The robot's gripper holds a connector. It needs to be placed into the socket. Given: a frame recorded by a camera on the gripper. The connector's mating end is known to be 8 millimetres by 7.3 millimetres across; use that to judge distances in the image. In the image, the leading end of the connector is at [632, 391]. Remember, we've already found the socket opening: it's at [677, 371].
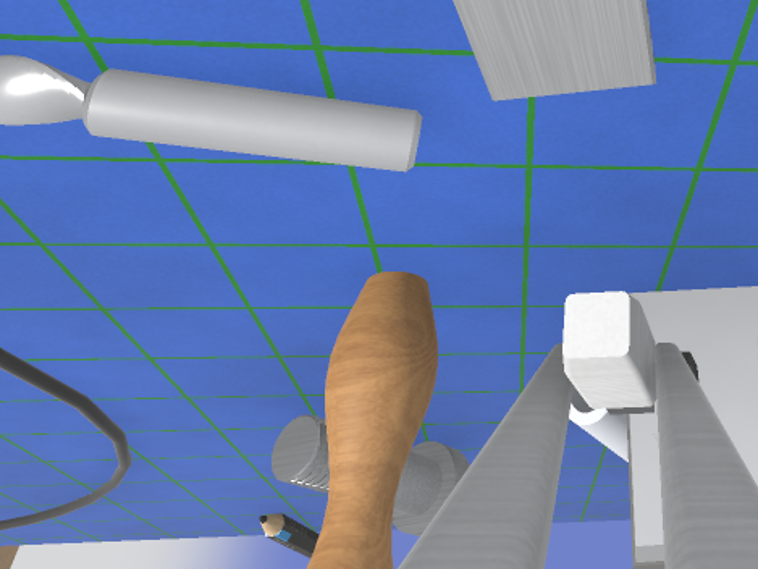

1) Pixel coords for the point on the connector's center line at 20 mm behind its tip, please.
[614, 358]
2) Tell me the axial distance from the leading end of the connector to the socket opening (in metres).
0.019
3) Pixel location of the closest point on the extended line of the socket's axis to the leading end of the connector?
[681, 336]
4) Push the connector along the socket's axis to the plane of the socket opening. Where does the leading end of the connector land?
[632, 423]
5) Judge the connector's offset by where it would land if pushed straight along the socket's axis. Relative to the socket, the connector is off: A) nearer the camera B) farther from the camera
A
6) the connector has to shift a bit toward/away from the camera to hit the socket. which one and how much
away, 10 mm
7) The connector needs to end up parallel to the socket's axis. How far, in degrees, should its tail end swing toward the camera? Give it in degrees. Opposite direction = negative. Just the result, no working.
-3
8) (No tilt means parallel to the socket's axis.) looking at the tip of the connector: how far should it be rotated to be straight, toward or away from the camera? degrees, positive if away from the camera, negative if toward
-3°
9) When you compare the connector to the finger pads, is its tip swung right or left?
Right
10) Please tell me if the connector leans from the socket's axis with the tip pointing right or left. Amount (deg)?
8° right
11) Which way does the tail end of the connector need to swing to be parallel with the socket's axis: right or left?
Right
